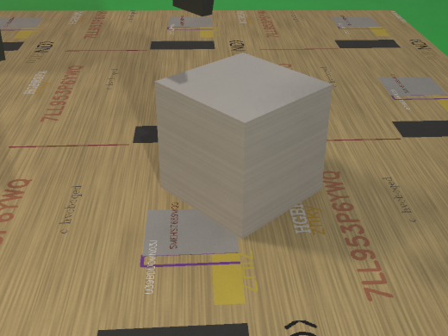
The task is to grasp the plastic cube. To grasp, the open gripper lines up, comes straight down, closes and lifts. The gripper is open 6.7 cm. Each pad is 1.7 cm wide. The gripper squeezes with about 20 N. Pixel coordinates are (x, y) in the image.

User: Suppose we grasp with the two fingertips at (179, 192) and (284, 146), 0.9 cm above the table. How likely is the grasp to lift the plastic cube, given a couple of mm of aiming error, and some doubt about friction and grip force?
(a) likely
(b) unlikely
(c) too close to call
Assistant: a
